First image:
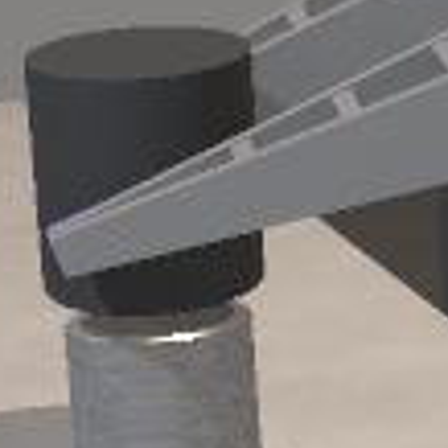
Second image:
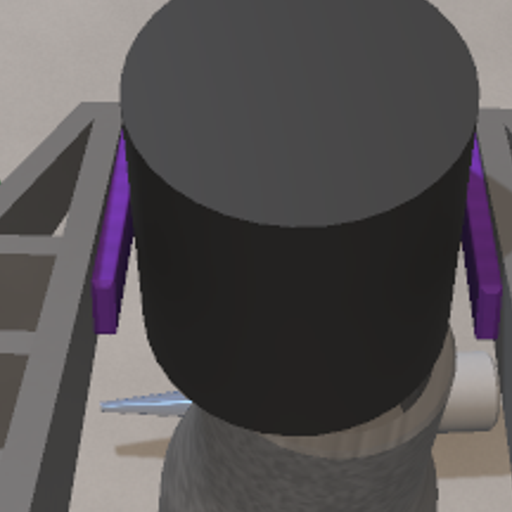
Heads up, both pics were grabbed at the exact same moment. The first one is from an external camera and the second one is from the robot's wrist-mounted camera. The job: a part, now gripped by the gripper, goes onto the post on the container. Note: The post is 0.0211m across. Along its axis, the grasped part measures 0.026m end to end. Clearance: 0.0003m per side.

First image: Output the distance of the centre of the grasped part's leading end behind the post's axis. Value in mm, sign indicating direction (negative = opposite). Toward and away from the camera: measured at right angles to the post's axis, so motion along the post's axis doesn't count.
-3.4

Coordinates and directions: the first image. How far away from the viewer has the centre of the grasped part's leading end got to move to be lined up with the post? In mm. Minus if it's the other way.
+3.4

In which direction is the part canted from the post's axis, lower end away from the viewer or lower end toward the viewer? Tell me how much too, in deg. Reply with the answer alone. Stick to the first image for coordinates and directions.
Away, 5°

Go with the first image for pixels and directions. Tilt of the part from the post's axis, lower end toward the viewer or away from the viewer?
Away

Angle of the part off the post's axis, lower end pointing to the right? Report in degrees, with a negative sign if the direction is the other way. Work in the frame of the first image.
0
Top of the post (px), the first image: (157, 316)
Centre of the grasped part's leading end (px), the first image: (154, 281)
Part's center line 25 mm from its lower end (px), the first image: (138, 62)
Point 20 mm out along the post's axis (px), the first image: (144, 141)
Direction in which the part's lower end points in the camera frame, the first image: [0.04, 0.95, 0.31]
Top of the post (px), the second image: (331, 341)
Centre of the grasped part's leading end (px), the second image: (296, 303)
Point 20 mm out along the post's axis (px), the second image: (363, 190)
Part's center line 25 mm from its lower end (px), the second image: (299, 94)
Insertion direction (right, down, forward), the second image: [-0.10, 0.66, 0.74]
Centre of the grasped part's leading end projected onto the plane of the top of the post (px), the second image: (290, 336)
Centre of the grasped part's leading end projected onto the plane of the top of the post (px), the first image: (158, 323)

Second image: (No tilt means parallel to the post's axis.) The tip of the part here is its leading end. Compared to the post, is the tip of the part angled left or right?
Right.

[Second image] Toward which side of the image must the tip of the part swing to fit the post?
Left

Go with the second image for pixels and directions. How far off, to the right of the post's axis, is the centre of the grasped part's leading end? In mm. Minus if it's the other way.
-3.4
